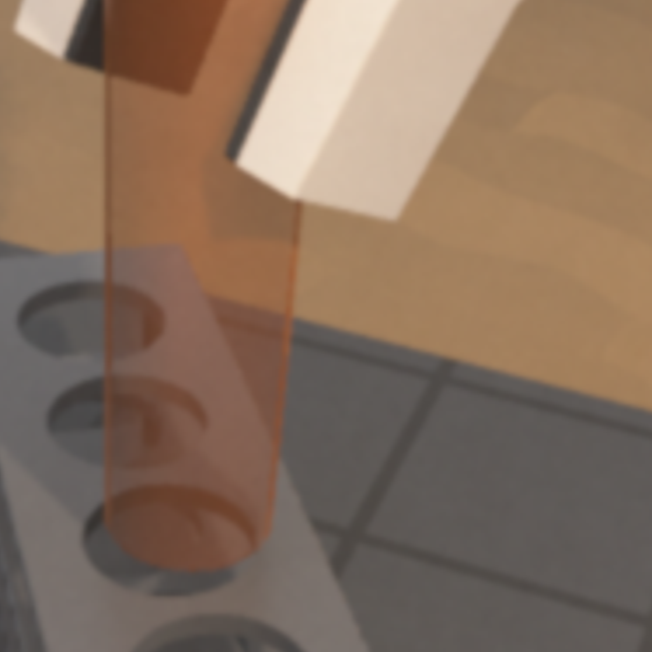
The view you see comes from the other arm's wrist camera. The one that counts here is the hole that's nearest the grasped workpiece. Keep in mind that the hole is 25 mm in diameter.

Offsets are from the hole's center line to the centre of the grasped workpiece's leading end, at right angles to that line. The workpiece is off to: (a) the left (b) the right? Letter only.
b
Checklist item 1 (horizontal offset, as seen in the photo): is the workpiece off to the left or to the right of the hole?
Right
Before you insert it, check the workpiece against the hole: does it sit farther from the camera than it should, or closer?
Farther
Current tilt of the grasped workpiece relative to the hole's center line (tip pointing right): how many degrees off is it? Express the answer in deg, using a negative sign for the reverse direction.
0
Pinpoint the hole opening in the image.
[169, 538]
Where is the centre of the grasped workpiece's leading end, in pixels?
[188, 520]
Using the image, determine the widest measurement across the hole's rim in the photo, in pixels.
174 px
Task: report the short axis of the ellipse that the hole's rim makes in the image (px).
112 px
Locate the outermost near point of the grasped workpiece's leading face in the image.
[186, 570]
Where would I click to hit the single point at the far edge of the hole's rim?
[172, 483]
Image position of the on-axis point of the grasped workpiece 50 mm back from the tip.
[203, 202]
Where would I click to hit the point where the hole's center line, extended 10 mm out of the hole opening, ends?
[171, 482]
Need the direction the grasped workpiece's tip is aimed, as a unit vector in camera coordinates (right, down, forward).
[-0.06, 0.72, 0.69]
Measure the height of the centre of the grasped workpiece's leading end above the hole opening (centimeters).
0.2 cm
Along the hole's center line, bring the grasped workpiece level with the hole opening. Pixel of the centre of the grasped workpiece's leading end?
[187, 529]
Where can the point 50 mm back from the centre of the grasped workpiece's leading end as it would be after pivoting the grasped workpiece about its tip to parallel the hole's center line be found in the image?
[201, 201]
